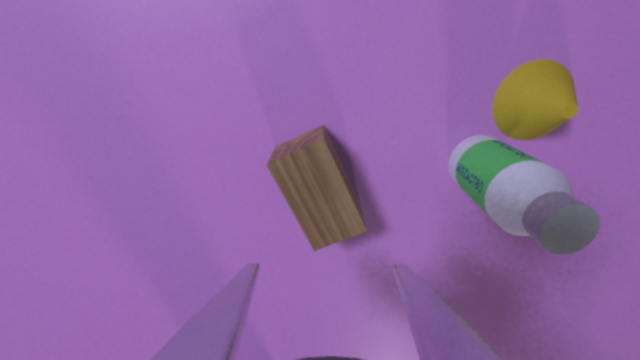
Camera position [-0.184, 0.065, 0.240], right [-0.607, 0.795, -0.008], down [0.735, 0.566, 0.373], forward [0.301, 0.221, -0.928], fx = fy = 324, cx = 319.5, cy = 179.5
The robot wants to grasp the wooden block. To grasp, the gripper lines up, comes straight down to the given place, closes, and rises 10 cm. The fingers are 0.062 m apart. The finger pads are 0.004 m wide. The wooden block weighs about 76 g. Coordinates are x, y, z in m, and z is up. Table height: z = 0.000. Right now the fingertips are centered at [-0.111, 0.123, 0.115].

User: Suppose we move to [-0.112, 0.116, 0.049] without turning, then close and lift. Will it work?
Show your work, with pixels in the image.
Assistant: Open fingertips: [270, 195] and [365, 196]
Their height above the table: 0.049 m
Way in: clear.
Between the pads: nothing. They close 0.005 m short of it.
Answer: No.
